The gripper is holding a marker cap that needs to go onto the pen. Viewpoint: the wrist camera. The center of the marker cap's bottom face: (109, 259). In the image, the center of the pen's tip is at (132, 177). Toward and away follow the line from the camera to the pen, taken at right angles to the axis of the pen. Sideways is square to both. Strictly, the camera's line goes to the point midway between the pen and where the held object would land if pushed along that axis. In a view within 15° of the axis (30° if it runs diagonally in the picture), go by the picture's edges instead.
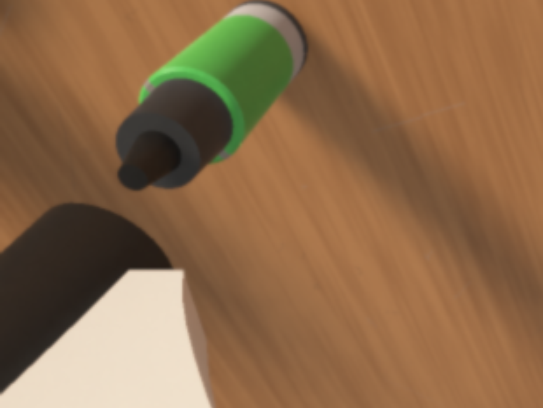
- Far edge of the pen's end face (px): (124, 186)
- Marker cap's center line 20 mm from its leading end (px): (12, 365)
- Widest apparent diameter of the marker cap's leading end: 155 px
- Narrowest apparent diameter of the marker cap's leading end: 86 px
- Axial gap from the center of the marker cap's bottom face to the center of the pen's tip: 12.8 mm
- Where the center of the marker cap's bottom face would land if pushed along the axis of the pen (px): (147, 215)
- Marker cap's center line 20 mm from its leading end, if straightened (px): (32, 348)
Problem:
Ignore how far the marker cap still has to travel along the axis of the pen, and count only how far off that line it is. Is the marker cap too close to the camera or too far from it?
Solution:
Too far
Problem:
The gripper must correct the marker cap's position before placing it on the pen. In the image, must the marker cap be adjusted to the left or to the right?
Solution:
To the left
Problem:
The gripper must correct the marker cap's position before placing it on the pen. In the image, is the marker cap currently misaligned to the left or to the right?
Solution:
To the right
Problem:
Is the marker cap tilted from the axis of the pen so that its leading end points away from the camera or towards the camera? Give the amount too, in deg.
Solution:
Towards, 13°
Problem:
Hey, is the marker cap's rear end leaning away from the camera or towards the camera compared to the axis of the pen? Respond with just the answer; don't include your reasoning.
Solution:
Away
